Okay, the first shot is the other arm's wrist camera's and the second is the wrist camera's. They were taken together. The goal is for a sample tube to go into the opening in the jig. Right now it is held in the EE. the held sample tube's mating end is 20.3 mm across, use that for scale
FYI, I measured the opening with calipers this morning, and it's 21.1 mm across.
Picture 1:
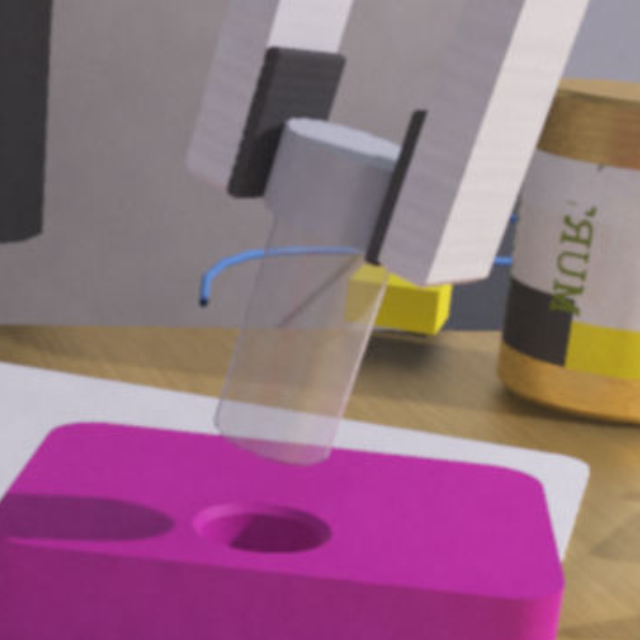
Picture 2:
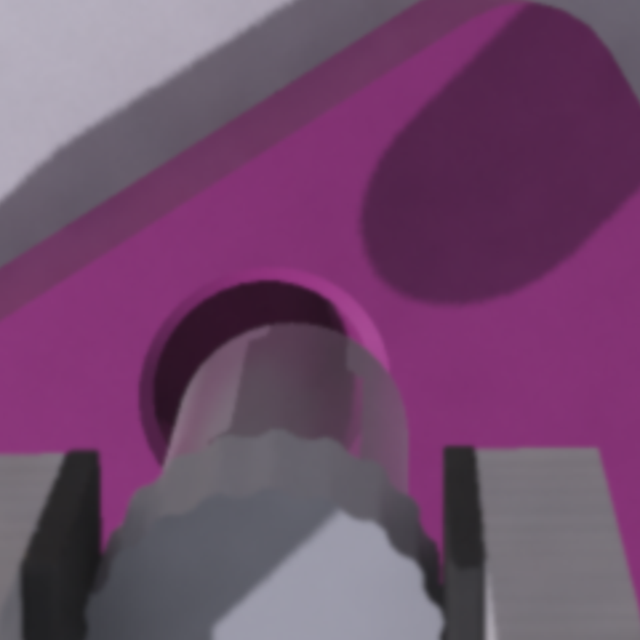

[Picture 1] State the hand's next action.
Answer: Swing the sample tube's rear end 12 deg left and 3 deg away from the camera, pivoting on its tip. Then guide it straight in.
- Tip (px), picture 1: (269, 440)
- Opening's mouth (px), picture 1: (262, 526)
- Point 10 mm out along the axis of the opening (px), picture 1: (267, 472)
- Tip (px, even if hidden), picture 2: (293, 430)
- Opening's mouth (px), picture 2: (266, 391)
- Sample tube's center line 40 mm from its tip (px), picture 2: (271, 602)
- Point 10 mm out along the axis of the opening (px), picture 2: (283, 416)
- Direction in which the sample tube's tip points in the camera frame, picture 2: [-0.07, -0.19, 0.98]
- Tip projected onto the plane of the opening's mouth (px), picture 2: (266, 390)
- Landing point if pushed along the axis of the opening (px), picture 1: (262, 527)

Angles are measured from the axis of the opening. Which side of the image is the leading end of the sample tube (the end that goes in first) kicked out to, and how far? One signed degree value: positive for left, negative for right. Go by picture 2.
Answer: -12°

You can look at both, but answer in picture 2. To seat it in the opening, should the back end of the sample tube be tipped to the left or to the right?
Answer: right
